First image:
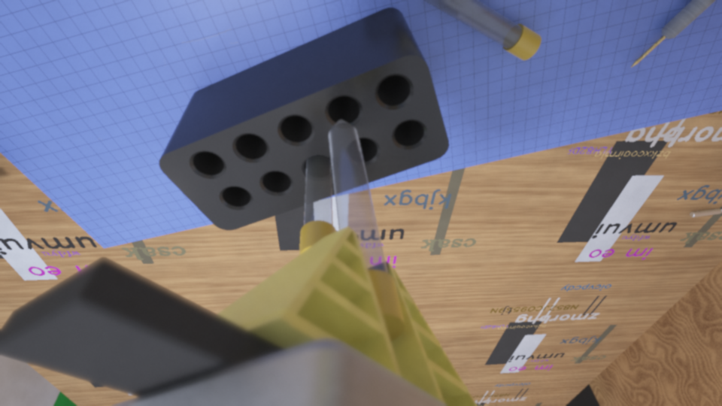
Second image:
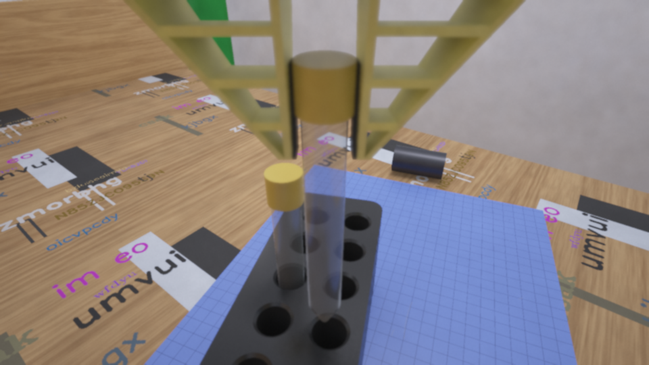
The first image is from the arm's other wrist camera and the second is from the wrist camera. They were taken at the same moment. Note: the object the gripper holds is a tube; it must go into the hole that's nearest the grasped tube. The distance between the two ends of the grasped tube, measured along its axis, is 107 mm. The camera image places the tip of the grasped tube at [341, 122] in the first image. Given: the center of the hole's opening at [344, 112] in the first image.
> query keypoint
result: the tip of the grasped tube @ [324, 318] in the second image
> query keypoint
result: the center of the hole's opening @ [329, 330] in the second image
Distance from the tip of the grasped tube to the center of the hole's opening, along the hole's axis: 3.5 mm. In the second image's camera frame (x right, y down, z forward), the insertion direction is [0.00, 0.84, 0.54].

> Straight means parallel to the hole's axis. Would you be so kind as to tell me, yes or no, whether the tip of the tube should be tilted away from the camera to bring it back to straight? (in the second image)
No

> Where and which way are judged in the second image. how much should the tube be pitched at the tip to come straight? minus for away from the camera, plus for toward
+3°

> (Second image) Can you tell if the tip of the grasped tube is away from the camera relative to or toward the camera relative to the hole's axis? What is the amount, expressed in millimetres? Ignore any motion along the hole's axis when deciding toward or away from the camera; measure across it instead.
away, 3.4 mm

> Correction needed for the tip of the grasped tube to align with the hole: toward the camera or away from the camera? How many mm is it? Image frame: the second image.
toward, 3.4 mm
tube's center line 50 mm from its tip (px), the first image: [352, 190]
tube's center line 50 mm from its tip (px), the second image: [324, 232]
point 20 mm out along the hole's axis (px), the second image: [329, 299]
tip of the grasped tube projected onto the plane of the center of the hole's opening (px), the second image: [324, 323]
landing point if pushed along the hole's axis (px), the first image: [340, 118]

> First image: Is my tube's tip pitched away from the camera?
Yes.

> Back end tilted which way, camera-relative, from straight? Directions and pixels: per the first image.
Toward the camera.
